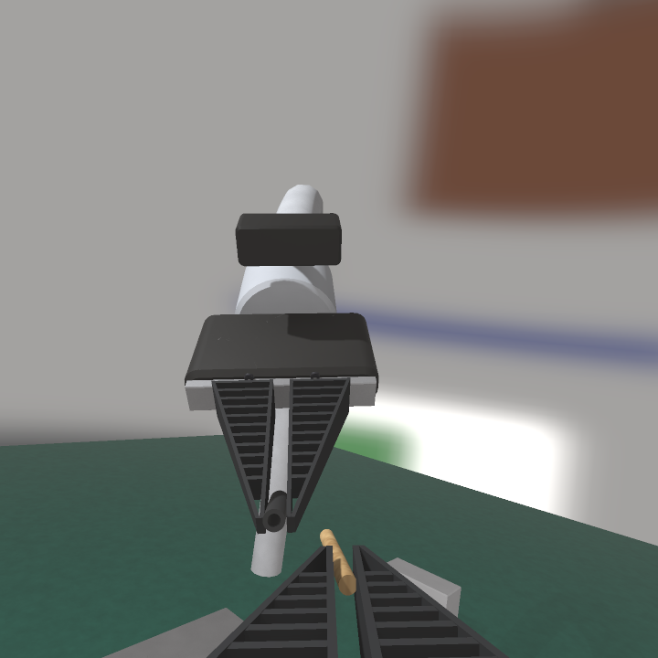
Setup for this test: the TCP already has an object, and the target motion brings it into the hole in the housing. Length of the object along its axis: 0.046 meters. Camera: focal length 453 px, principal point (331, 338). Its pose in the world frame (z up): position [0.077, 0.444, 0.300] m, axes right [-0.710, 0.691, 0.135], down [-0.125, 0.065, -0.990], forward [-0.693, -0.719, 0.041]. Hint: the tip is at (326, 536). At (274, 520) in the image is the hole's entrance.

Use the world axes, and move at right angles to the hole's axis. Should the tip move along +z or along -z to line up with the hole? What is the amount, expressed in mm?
0 mm
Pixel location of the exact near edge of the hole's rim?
(274, 513)
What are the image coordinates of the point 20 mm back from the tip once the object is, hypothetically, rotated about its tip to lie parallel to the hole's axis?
(328, 559)
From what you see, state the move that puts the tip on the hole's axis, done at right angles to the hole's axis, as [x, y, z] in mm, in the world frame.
[14.1, -12.8, -0.4]
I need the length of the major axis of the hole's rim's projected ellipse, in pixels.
14
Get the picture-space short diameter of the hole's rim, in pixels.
13
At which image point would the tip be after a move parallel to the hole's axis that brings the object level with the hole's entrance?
(325, 525)
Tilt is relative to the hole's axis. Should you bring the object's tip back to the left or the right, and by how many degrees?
The right, 4°
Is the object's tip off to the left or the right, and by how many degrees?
The left, 4°
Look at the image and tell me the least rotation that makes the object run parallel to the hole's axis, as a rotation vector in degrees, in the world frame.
[-4, 4, -4]
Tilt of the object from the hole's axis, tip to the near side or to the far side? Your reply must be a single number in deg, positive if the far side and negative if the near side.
5
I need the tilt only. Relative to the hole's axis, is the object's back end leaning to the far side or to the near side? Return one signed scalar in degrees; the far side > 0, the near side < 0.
-5
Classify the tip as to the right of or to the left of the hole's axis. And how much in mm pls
19 mm right
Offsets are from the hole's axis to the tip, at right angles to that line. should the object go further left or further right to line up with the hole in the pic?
further left
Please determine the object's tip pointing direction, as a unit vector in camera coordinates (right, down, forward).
[-0.12, 0.17, 0.98]
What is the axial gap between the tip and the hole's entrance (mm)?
11
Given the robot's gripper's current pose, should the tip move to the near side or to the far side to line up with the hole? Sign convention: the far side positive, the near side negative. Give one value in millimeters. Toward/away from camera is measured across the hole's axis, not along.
0
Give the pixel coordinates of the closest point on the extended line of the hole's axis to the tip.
(271, 530)
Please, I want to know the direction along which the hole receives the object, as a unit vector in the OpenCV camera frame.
[-0.04, 0.09, 1.00]
